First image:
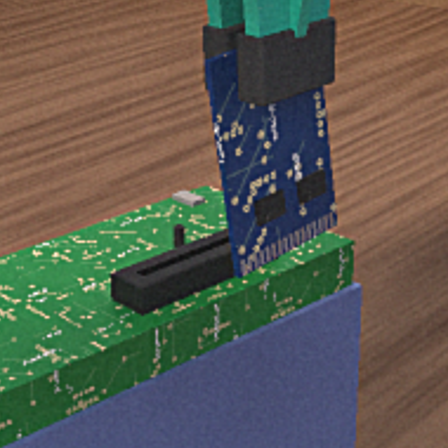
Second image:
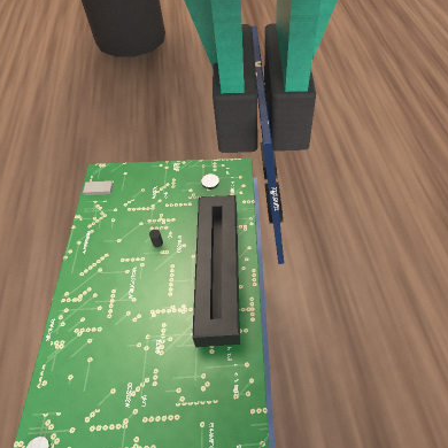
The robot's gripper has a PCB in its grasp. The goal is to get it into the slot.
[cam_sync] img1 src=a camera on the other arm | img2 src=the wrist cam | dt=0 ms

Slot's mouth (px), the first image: (196, 251)
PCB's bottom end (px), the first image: (288, 250)
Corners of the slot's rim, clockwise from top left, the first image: (135, 272), (245, 229), (253, 232), (143, 276)
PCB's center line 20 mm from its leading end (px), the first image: (278, 169)
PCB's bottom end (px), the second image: (274, 211)
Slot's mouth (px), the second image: (216, 257)
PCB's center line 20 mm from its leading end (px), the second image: (270, 169)
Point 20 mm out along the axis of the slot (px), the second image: (209, 213)
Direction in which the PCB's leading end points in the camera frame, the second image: [0.06, 0.55, 0.83]
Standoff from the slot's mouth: 1.5 mm
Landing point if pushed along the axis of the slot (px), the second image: (274, 214)
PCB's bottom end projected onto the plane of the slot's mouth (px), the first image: (288, 256)

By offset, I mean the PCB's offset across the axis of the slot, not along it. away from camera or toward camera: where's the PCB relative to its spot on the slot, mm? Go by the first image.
toward camera, 2.8 mm

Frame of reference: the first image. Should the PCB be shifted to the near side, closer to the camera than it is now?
No

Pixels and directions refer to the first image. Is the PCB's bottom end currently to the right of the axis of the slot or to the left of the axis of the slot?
Right

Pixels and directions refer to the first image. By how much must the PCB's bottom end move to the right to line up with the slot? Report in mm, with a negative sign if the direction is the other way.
-21.3

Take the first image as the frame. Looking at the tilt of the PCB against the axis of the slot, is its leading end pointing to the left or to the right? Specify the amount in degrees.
Right, 7°

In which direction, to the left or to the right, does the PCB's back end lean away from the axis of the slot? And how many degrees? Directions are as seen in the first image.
Left, 7°

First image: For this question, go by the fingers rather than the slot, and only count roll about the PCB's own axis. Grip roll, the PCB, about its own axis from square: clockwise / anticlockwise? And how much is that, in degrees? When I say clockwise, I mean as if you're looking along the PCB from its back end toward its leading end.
Anticlockwise, 2°
